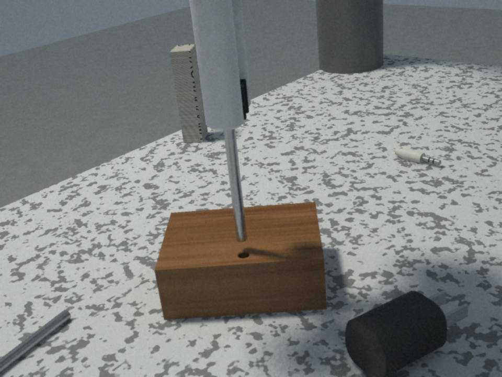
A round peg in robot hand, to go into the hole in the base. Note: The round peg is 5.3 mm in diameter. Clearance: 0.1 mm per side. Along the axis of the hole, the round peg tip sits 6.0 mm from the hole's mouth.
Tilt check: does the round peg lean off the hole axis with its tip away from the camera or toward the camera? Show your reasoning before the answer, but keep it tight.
If it were straight, the round peg would be seen about 60° from end-on
It's seen about 57° from end-on
Its top leans 60 - 57 = 3° toward the camera, so its tip points away from the camera
So: away
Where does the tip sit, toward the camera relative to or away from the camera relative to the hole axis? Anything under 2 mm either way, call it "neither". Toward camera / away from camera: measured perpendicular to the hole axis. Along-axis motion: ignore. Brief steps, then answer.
Tip at [241, 239], hole at [243, 254]
Gap along the axis ≈ 6.0 mm
Pushed straight in, it lands at [243, 249]
Its miss has a component of 4.8 px away from the camera
Scale that way ≈ 1.09 px/mm
Offset = 4.8 / 1.09 = 4.4 mm
So: away
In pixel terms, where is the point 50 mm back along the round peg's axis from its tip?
[231, 144]
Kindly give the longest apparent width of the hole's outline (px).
11 px
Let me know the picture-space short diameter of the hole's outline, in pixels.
6 px
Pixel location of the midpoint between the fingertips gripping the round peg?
[229, 116]
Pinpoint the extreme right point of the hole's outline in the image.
[249, 253]
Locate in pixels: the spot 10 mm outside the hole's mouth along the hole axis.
[241, 236]
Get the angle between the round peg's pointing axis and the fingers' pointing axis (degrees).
0 degrees
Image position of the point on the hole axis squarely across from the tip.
[242, 243]
